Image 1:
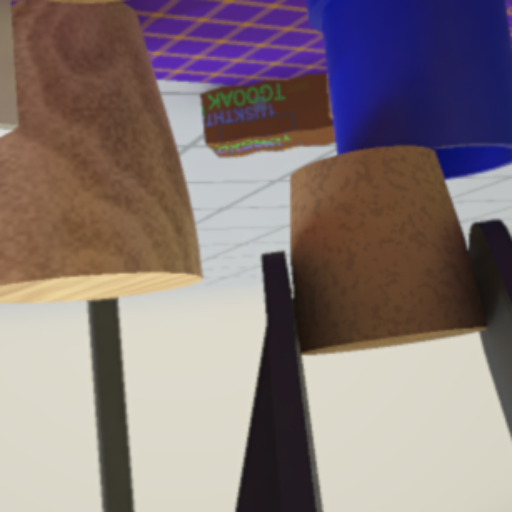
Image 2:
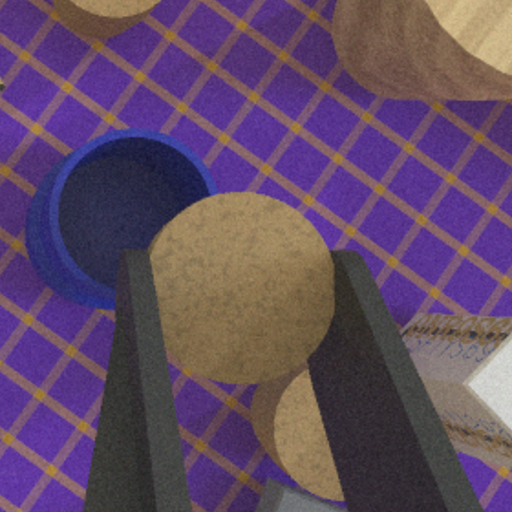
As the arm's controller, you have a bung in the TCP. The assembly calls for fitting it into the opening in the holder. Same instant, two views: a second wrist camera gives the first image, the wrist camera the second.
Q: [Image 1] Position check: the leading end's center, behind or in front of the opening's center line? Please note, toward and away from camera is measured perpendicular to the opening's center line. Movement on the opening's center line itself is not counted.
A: In front
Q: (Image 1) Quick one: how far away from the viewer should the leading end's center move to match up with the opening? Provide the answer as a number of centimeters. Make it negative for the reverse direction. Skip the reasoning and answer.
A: +1.23
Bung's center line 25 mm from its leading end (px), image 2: x=240, y=287
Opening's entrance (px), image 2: x=135, y=214
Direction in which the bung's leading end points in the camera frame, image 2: [-0.01, 0.04, 1.00]
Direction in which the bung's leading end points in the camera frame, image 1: [-0.13, -0.97, 0.20]
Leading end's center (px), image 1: x=362, y=167
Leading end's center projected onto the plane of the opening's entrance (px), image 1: x=361, y=159
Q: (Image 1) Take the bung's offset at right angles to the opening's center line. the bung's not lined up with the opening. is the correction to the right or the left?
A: to the right
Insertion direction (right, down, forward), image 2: [-0.05, 0.07, 1.00]
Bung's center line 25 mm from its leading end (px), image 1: x=391, y=339
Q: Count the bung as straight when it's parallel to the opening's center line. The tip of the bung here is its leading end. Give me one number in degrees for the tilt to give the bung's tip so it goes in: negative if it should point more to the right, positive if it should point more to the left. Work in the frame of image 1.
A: -3°
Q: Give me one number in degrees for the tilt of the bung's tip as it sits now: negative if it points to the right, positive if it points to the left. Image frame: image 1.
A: +3°
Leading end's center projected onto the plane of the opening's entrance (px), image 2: x=204, y=283
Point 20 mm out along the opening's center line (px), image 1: x=449, y=295
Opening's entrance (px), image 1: x=432, y=166
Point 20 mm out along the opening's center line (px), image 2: x=157, y=203
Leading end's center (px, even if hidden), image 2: x=205, y=283
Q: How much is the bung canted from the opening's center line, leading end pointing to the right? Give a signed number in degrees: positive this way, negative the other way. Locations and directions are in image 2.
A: +2
